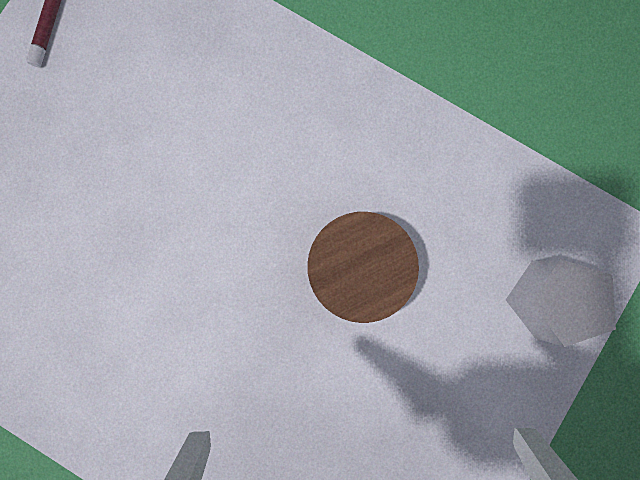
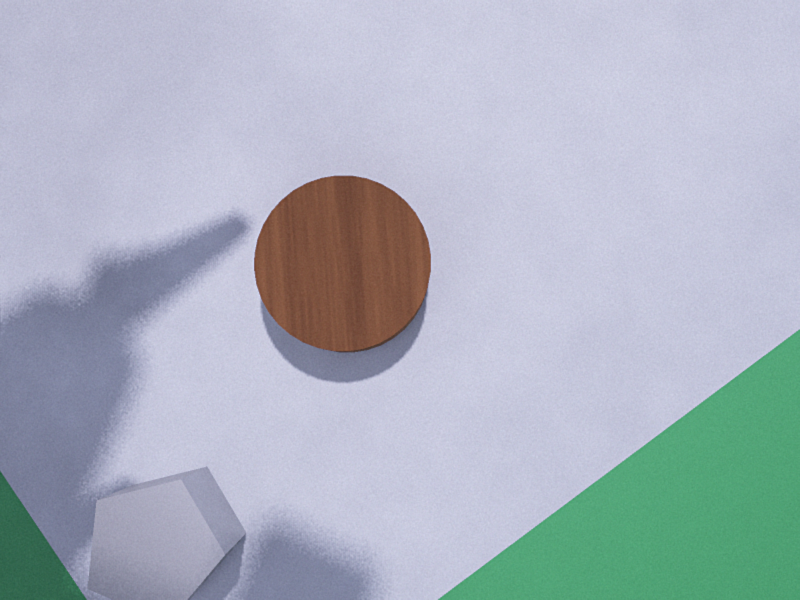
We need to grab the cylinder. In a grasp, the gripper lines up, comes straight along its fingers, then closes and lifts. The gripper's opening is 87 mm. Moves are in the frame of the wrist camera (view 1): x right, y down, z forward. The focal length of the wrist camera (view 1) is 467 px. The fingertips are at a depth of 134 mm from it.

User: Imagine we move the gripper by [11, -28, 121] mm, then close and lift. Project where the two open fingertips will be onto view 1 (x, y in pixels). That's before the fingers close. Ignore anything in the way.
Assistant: [283, 292] and [442, 290]

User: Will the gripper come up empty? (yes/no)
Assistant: no

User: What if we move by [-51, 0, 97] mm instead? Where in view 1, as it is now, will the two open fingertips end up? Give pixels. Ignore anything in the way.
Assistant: [152, 355] and [328, 353]

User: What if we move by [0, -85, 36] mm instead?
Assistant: [233, 163] and [473, 159]
